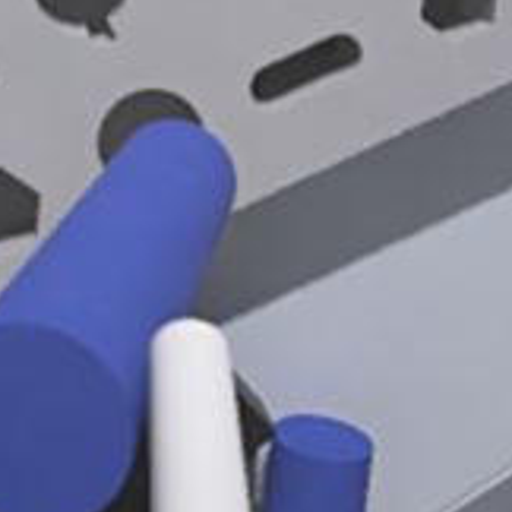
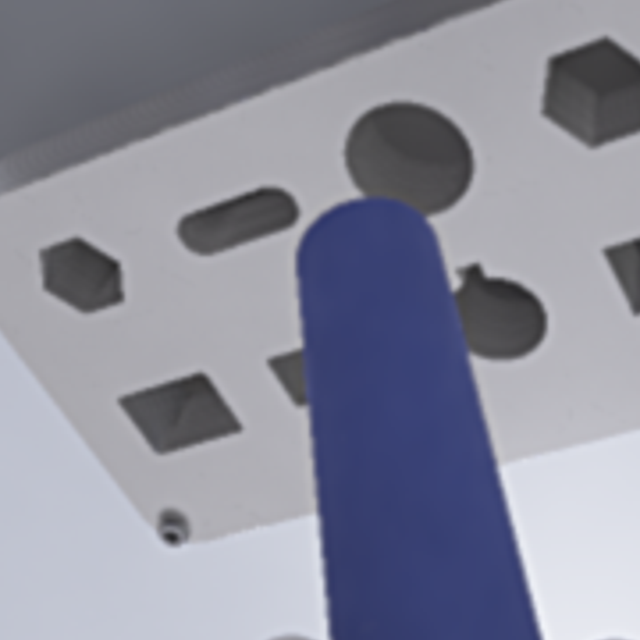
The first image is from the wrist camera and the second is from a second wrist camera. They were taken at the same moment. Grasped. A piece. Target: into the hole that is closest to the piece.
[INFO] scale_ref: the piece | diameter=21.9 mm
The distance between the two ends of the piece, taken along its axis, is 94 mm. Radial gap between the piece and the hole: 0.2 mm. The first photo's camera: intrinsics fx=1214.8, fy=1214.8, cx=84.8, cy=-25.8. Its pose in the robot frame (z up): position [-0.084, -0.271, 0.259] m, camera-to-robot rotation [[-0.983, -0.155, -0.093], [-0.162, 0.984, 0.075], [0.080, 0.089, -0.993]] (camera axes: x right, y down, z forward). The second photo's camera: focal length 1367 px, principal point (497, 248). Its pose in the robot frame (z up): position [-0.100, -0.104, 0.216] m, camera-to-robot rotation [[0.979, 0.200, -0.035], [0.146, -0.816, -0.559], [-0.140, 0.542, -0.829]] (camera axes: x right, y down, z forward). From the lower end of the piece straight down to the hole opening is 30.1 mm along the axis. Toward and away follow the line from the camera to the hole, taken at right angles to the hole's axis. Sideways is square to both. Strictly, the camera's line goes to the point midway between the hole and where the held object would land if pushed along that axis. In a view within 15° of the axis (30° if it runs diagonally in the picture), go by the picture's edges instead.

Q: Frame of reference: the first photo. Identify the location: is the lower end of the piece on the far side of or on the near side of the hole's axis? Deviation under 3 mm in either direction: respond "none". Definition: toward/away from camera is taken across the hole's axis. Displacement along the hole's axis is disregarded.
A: none
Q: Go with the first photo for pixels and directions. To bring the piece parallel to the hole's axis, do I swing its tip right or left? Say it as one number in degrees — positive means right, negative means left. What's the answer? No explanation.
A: -15.9
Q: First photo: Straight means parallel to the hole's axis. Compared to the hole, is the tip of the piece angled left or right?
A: Right.
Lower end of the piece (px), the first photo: (175, 180)
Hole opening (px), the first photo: (151, 142)
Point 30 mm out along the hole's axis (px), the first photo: (174, 181)
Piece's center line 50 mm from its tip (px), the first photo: (116, 278)
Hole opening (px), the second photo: (408, 161)
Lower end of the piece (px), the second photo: (368, 260)
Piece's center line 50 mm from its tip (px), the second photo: (407, 484)
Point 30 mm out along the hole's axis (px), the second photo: (369, 259)
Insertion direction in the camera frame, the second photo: [0.14, -0.54, 0.83]
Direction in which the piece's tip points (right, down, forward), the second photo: [-0.17, -0.52, 0.84]
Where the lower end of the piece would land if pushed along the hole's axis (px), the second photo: (408, 161)
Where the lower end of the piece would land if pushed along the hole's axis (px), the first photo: (152, 142)
